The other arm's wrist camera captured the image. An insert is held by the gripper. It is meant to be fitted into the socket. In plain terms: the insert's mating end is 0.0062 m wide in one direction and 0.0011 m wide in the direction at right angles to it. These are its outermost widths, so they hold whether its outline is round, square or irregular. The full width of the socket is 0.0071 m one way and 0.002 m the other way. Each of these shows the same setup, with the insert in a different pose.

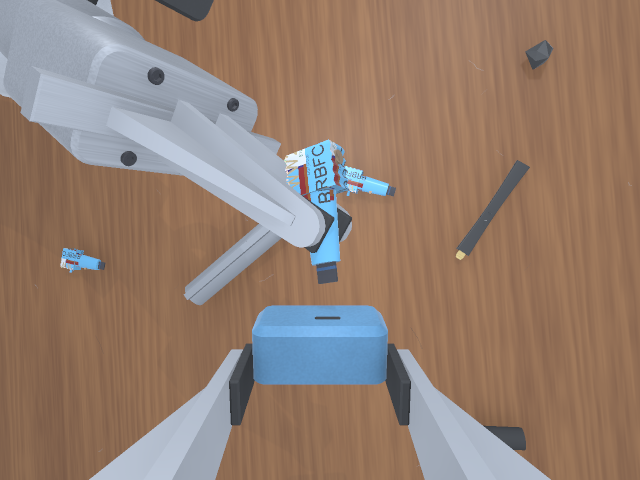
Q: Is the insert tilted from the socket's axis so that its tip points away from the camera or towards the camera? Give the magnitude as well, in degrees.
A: 21 degrees towards
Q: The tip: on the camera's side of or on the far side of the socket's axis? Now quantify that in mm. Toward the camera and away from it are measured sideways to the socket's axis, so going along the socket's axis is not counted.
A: 0.3 mm to the camera's side
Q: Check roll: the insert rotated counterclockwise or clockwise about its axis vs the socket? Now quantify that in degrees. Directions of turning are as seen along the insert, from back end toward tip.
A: 32 degrees clockwise
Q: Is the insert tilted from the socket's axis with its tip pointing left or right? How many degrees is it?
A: 7 degrees right
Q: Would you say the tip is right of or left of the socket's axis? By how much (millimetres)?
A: 0.1 mm right
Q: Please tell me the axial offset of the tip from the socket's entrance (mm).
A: 10.5

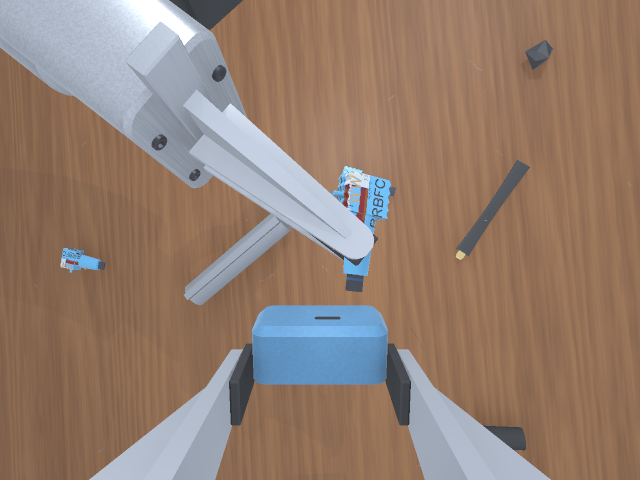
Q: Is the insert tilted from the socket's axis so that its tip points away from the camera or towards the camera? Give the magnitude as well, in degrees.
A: 18 degrees towards
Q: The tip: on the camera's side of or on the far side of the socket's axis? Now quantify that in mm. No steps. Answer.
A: 19.1 mm to the far side
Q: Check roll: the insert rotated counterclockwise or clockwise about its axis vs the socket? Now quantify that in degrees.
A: 26 degrees counterclockwise
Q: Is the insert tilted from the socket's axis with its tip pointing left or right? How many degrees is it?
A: 5 degrees left
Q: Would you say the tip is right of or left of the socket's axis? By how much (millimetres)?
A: 7.9 mm right
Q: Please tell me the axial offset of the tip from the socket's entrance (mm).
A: 1.6

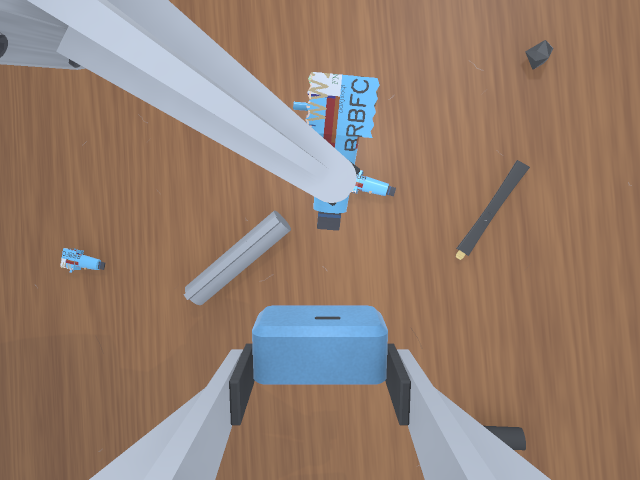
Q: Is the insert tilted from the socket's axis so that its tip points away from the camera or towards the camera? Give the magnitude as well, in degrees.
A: 10 degrees away
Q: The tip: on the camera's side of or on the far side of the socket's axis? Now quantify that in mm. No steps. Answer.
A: 1.3 mm to the far side
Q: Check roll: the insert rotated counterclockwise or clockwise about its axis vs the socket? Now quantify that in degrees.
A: 1 degree counterclockwise
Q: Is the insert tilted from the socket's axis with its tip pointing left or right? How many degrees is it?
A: 5 degrees left
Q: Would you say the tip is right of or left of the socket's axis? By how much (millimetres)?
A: 0.0 mm
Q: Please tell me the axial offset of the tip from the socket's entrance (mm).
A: 25.3

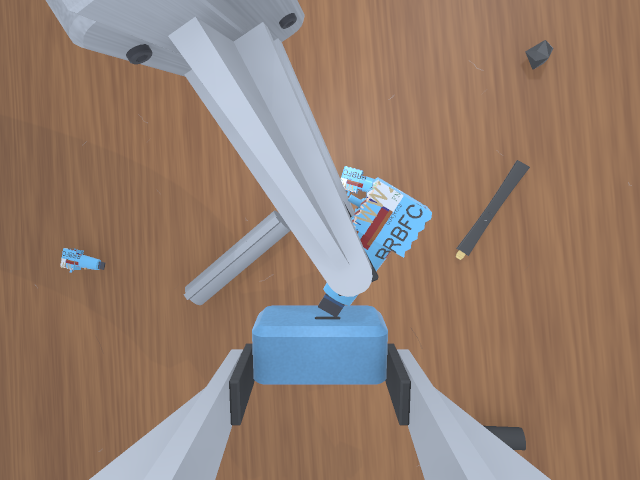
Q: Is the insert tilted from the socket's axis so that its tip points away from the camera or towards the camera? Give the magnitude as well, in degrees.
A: 8 degrees away
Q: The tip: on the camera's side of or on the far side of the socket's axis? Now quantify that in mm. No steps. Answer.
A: 0.1 mm to the camera's side
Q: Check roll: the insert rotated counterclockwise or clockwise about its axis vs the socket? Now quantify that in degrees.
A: 4 degrees clockwise
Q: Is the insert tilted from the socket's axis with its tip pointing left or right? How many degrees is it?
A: 30 degrees left
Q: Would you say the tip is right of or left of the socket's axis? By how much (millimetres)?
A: 0.1 mm left
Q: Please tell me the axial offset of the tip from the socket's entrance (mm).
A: 2.0

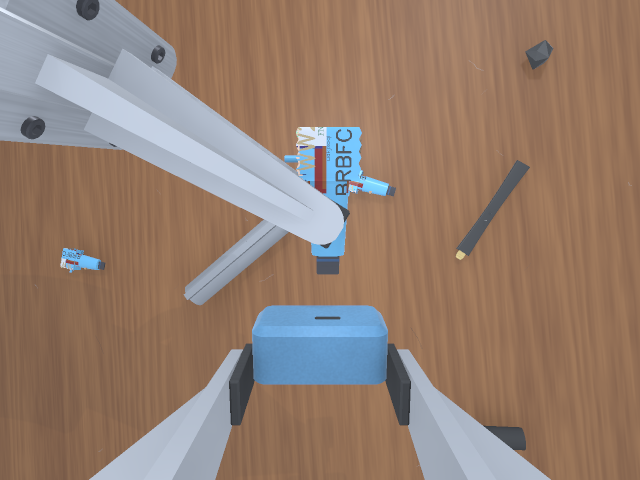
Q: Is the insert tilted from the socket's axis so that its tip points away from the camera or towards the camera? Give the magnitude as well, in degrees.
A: 0 degrees
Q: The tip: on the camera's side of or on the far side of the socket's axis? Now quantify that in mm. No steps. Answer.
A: 0.0 mm
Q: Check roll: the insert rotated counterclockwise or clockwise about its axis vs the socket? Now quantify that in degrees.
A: 0 degrees
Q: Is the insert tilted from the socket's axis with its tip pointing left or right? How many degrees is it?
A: 0 degrees
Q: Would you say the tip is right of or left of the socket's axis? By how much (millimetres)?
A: 0.0 mm
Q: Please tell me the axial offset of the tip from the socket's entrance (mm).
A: 13.0
